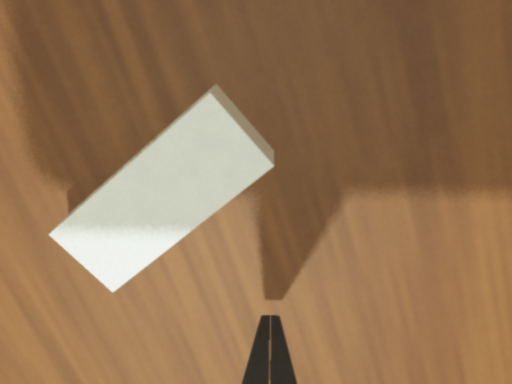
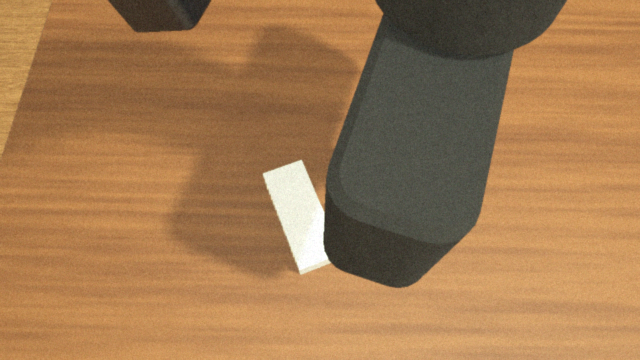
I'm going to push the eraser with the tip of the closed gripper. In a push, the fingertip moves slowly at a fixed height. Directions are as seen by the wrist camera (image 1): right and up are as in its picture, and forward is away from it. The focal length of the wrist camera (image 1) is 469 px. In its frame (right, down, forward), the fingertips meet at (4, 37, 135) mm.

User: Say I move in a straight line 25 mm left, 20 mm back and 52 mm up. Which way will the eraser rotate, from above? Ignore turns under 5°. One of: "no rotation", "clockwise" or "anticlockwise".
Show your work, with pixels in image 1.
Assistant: The push goes from (270, 320) to (170, 129).
In image 1, it goes mostly up.
The center of mass is at (162, 192).
The push's line passes right of the center of mass.
Pushing up, right of the center of mass, turns it counterclockwise.
Answer: anticlockwise
